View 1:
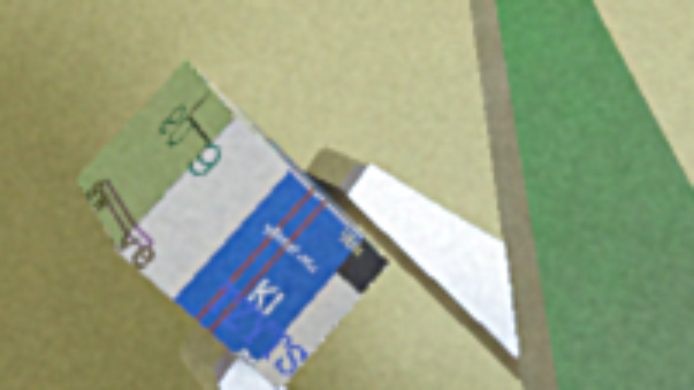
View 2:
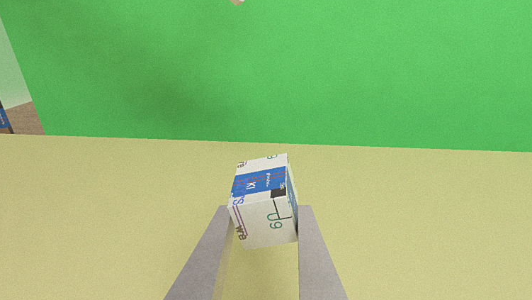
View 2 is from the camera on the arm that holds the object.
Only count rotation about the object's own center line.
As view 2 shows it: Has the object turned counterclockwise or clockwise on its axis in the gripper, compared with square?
counterclockwise
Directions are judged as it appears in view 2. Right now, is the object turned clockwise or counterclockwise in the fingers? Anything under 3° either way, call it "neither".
counterclockwise
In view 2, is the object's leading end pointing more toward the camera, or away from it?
away
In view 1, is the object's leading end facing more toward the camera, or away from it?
toward
